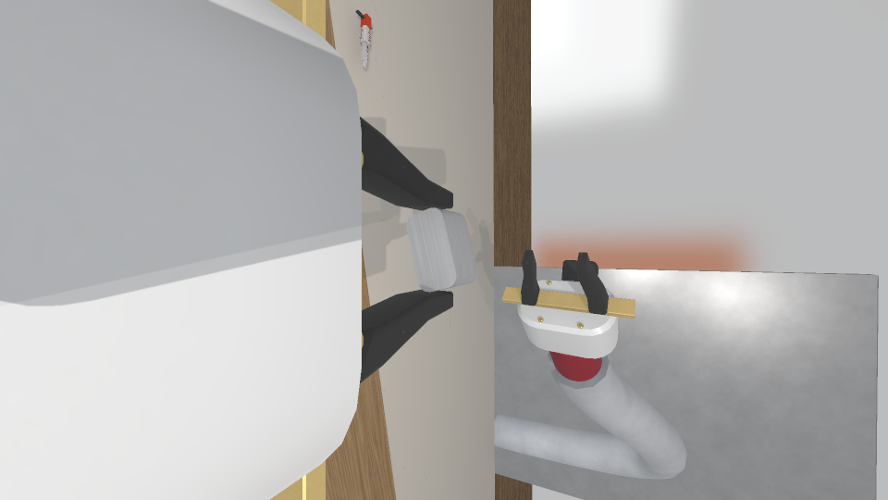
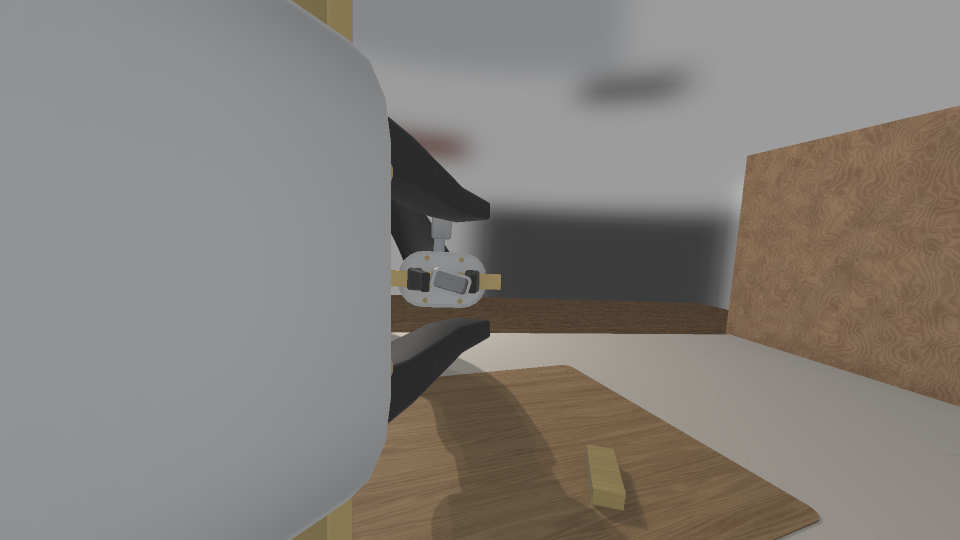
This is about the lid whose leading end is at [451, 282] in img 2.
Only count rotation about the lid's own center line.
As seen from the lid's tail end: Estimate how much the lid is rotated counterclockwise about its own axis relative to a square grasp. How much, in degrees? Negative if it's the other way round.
14.8
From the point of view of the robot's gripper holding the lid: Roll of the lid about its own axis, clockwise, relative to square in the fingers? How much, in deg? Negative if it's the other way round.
-14.8
